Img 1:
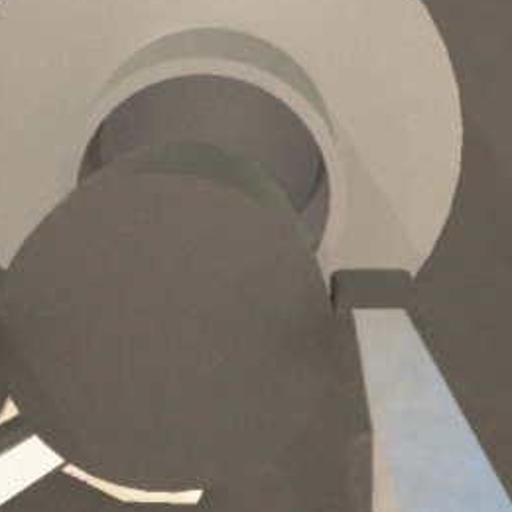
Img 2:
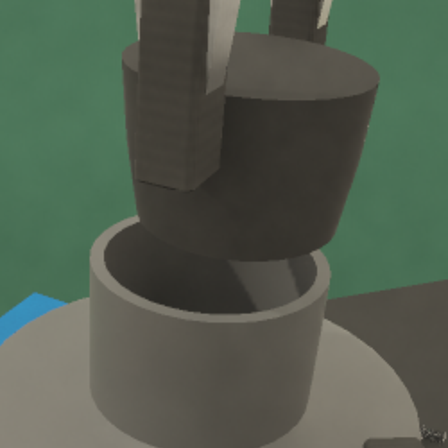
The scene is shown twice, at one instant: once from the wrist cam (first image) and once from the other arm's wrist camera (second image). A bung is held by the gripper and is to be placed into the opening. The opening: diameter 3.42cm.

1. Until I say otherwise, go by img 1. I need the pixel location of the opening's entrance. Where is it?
x=203, y=198
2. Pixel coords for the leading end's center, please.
x=183, y=256
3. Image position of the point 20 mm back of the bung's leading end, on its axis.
x=168, y=323
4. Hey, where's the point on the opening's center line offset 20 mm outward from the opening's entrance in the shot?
x=195, y=251
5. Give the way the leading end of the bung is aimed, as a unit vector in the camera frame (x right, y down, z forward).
[0.00, -0.19, 0.98]
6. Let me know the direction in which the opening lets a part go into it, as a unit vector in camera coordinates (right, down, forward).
[-0.02, -0.19, 0.98]
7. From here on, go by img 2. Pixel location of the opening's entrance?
x=210, y=258
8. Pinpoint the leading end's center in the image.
x=237, y=212
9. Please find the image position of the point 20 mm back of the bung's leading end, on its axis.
x=249, y=85
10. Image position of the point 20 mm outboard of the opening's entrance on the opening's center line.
x=221, y=140
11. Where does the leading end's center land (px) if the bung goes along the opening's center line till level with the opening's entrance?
x=231, y=270
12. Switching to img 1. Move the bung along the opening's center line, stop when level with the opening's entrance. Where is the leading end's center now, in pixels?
x=187, y=229
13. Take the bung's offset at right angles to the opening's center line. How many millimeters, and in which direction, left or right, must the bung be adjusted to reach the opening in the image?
1.4 mm, right
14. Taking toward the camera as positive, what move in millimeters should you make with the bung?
4.7 mm
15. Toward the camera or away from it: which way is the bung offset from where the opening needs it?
Away
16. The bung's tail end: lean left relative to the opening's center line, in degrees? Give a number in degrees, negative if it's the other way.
+1
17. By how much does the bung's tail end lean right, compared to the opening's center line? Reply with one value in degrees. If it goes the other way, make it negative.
-1
